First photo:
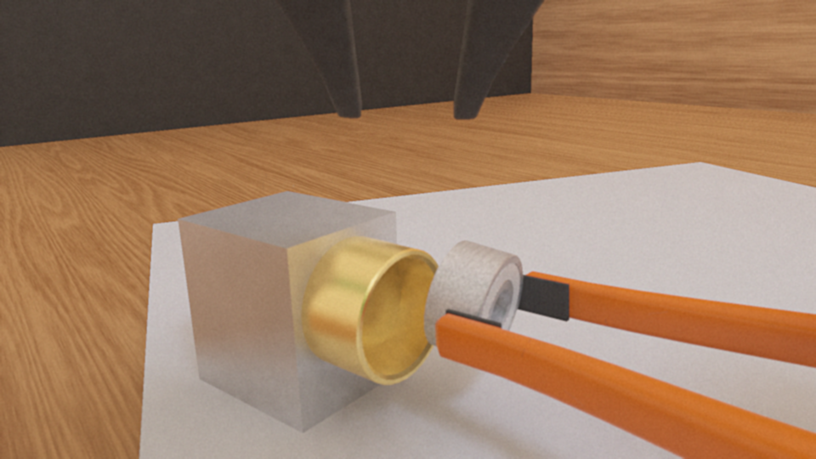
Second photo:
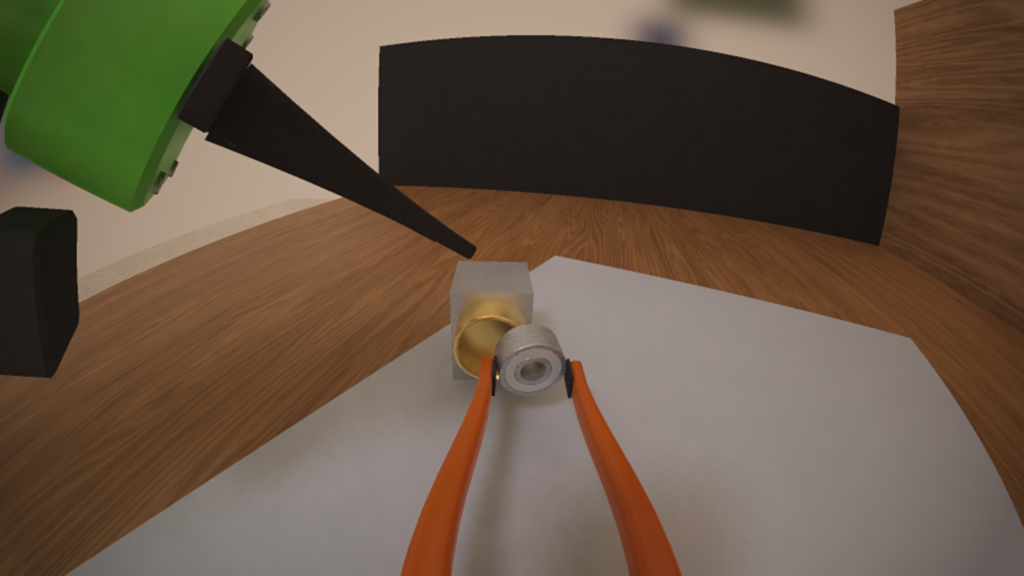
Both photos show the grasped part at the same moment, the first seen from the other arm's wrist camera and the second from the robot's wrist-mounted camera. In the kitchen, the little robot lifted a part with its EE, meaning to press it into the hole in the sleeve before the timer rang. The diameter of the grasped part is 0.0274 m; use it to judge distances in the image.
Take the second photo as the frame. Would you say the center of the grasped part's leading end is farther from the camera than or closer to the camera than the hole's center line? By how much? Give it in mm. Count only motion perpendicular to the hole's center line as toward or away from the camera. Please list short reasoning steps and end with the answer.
The second photo: leading end at [526, 350], hole at [490, 350]
The first photo: leading end at [452, 293], hole at [405, 317]
Let g be the gap along the axis, d the offset away from the second photo's camera, and s the offset to the right in the second photo
s ≈ 15.1 mm
In the second photo it looks 0.0 mm out along the axis: 0.52 g + 0.85 d - 0.07 s = 0.0
In the first photo it looks 9.3 mm out along the axis: 0.81 g + 0.34 d + 0.48 s = 9.3
Solving: g = 2.7 mm, d = -0.4 mm
Answer: 0.4 mm closer
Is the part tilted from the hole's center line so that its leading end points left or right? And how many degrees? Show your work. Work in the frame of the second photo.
Leading end at [526, 350]
10 mm back along its center line: [531, 366]
If it were straight, that would be at [528, 363]
The difference has a component of 3.0 px right
At about 2.51 px/mm, that's 3.0 / 2.51 = 1.2 mm
Its tail end leans asin(1.2 / 10) = 7° that way, so its leading end points left
Answer: 7° left
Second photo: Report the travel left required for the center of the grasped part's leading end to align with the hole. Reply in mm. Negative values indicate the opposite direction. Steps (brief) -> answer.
Leading end at [526, 350], hole at [490, 350]
Gap along the axis ≈ 2.7 mm
Pushed straight in, it lands at [526, 347]
Its miss has a component of 35.6 px right
Scale that way ≈ 2.36 px/mm
Offset = 35.6 / 2.36 = 15.1 mm
Answer: 15.1
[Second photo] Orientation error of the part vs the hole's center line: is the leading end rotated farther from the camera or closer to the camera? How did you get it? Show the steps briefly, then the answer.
Leading end at [526, 350]
10 mm back along its center line: [531, 366]
If it were straight, that would be at [528, 363]
The difference has a component of 3.1 px farther from the camera
At about 2.08 px/mm, that's 3.1 / 2.08 = 1.5 mm
Its tail end leans asin(1.5 / 10) = 9° that way, so its leading end points closer to the camera
Answer: Closer
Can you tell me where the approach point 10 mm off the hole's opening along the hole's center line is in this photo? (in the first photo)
[439, 328]
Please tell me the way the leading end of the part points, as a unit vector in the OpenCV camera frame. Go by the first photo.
[-0.85, -0.26, 0.47]
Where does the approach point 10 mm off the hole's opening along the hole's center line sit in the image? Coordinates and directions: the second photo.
[490, 363]
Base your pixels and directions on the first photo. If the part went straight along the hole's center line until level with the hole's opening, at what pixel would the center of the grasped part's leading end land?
[443, 290]
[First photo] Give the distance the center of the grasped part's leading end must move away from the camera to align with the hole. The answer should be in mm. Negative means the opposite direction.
-12.3
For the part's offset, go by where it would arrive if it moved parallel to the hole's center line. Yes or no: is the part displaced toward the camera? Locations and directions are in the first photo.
No
